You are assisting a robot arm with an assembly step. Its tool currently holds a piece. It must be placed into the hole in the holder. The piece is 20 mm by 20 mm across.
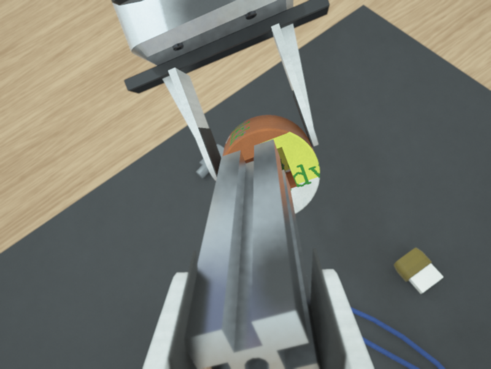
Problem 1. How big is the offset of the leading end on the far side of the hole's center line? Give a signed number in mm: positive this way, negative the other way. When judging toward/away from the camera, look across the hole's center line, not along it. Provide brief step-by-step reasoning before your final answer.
Leading end at (256, 171), hole at (268, 174)
Gap along the axis ≈ 28.4 mm
Pushed straight in, it lands at (255, 146)
Its miss has a component of 28.8 px nearer to the camera
Scale that way ≈ 2.08 px/mm
Offset = 28.8 / 2.08 = 13.8 mm
Answer: -13.8
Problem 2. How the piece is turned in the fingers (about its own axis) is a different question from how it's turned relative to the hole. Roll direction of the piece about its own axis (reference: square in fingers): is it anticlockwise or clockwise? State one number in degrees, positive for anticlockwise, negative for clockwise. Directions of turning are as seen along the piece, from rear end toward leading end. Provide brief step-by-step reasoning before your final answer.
Across its leading end, its midline runs from (231, 179) to (282, 163)
Square in the fingers, that would run from (229, 172) to (283, 171)
So it's rolled about 18° anticlockwise
Answer: 18
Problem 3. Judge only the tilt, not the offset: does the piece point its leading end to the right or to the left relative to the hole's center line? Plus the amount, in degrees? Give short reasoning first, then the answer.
Leading end at (256, 171)
50 mm back along its center line: (256, 251)
If it were straight, that would be at (258, 248)
The difference has a component of 2.1 px to the left
At about 3.96 px/mm, that's 2.1 / 3.96 = 0.5 mm
Its rear end leans asin(0.5 / 50) = 1° that way, so its leading end points to the right
Answer: 1° right
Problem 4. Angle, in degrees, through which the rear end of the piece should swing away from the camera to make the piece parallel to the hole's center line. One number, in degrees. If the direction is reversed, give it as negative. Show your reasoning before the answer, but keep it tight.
If it were straight, the piece would be seen about 23° from end-on
It's seen about 24° from end-on
Its rear end leans 24 - 23 = 1° further from the camera, so its leading end points nearer to the camera
Answer: -1
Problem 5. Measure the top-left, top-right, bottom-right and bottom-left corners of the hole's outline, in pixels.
(238, 162), (281, 146), (297, 186), (255, 201)
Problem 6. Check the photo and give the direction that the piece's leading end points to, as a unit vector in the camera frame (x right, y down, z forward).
[0.02, -0.43, 0.90]
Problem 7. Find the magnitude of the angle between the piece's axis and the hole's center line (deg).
1
